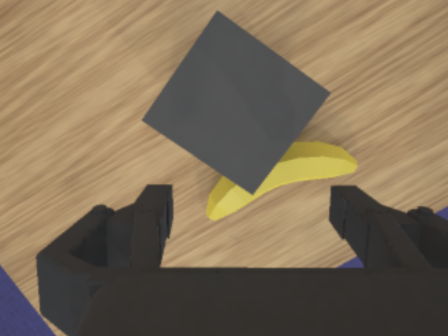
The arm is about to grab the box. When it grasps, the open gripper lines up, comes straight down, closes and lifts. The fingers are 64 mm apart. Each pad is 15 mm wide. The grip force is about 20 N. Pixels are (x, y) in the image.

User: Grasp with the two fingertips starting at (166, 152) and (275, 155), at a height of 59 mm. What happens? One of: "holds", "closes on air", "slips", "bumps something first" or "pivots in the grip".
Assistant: slips
